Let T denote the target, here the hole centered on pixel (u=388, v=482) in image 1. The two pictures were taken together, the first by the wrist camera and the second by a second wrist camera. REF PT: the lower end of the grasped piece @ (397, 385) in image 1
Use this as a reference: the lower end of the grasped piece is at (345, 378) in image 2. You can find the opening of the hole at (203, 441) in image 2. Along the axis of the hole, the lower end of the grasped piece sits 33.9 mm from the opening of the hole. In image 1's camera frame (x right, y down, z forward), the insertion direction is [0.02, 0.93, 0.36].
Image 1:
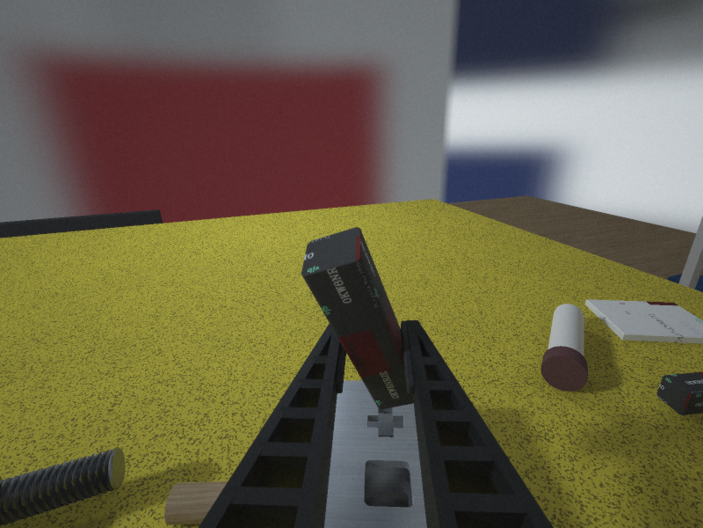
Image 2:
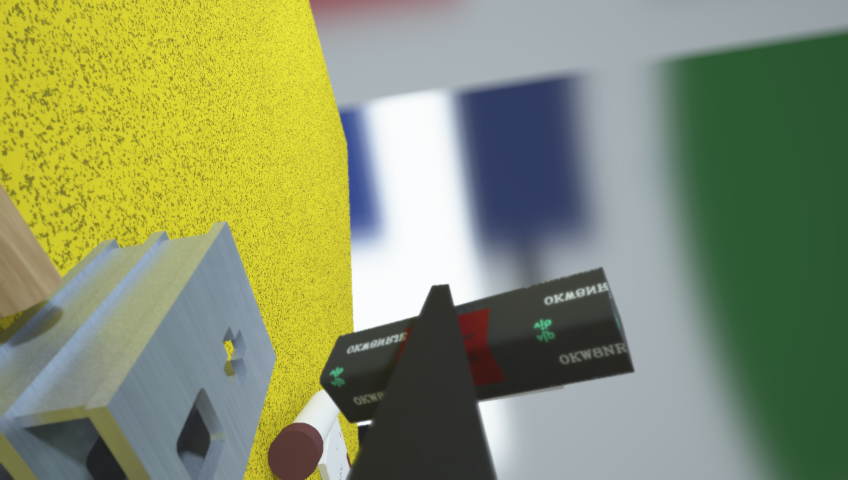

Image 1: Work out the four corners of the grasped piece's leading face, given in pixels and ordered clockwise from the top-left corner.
(375, 371), (415, 363), (421, 402), (377, 410)

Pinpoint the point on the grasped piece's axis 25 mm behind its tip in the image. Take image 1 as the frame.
(380, 351)

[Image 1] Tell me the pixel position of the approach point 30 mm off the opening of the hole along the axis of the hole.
(388, 428)

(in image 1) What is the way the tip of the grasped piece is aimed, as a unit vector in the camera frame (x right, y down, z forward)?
[0.33, 0.76, 0.56]

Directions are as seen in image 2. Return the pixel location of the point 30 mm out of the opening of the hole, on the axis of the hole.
(322, 421)

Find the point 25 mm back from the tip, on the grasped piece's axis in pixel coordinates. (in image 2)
(422, 361)

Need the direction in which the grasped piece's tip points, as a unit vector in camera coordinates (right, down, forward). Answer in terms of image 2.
[-0.89, 0.29, 0.36]

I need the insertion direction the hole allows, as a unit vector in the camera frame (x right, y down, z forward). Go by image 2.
[-0.99, 0.16, -0.01]

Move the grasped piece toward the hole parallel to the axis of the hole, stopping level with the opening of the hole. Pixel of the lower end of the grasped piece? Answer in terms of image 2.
(229, 397)

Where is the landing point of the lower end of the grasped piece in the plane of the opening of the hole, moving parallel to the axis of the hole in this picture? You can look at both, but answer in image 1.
(395, 443)

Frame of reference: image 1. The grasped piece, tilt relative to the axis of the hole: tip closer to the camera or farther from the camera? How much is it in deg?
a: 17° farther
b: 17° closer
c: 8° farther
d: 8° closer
a

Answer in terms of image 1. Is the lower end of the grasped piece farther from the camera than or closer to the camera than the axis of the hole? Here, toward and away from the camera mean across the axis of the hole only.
Farther

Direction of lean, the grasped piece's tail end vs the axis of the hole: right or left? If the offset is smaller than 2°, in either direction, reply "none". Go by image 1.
Left

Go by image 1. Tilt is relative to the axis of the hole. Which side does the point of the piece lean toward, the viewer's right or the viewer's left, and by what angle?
The viewer's right, 16°
